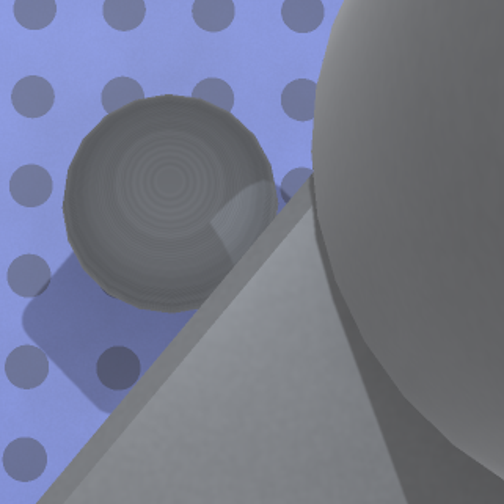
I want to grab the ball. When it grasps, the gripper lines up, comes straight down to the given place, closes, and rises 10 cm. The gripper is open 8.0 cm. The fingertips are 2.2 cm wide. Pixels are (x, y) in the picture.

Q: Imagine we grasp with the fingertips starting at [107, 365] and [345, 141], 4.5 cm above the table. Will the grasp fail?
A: Yes.
